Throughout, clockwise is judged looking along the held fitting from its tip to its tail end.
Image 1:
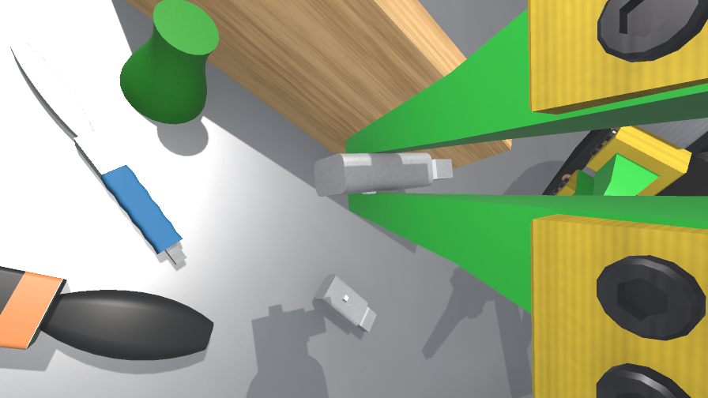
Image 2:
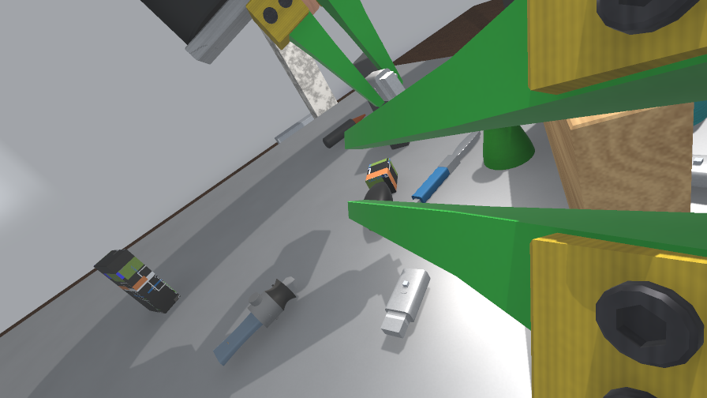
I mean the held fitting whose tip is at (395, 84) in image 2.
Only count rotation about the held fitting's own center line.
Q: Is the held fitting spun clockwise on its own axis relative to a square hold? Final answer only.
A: yes
